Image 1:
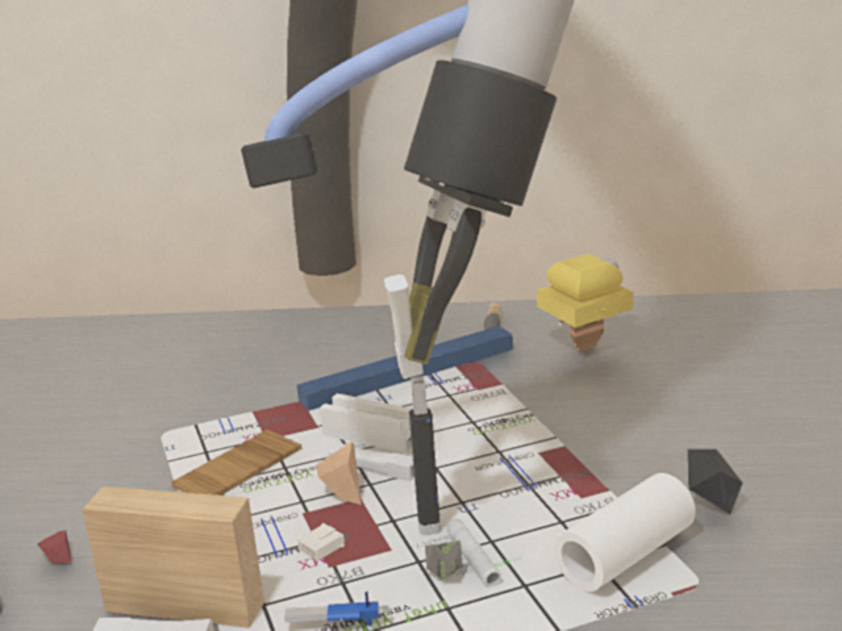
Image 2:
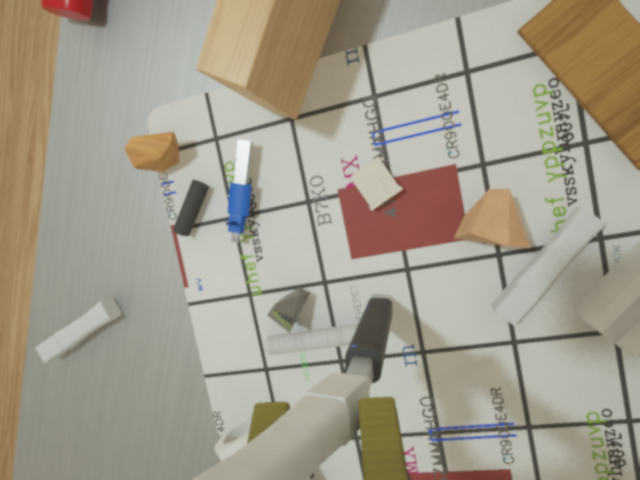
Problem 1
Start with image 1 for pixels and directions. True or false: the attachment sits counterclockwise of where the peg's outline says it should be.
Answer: True.
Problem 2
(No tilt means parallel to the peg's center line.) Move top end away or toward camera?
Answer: away
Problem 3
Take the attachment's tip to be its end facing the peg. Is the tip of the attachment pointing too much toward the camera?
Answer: No
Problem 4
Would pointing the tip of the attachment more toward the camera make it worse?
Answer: No
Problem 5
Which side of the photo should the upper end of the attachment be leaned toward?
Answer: The right.
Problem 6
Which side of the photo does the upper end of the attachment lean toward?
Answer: The left.
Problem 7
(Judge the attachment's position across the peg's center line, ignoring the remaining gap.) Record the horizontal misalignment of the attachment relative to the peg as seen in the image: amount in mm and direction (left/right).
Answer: 3.5 mm left
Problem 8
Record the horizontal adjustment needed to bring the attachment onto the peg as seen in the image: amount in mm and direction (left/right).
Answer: 3.5 mm right
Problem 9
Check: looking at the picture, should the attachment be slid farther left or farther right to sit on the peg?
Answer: Farther right
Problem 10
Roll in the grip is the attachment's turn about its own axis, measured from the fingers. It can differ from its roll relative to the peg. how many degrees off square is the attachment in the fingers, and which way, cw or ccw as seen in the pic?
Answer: 2° cw
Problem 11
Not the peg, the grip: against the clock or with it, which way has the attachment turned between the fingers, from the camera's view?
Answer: with
